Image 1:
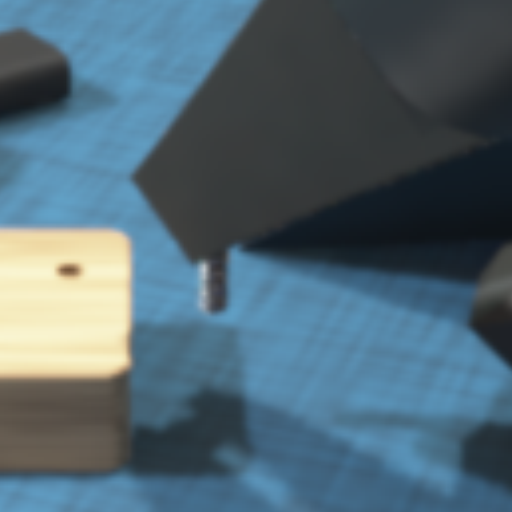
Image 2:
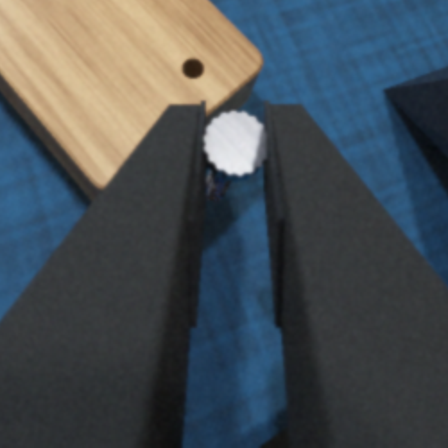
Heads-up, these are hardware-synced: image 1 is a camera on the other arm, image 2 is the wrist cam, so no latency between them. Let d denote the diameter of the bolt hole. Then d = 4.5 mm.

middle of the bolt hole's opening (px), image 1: (70, 270)
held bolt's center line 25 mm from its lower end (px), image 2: (236, 142)
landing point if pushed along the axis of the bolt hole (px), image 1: (213, 317)

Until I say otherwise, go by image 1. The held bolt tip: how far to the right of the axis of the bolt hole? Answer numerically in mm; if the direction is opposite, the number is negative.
20.5

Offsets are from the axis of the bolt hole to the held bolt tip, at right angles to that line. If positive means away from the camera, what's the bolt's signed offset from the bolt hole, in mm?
-13.2 mm

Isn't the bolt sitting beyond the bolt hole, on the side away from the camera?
No
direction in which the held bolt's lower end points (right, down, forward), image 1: [0.00, 0.80, 0.60]
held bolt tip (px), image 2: (213, 190)
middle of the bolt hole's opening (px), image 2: (193, 68)
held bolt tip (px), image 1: (213, 307)
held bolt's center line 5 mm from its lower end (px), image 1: (214, 276)
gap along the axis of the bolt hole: 1.6 mm
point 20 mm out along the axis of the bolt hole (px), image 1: (68, 144)
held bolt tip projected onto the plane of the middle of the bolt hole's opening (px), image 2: (212, 193)
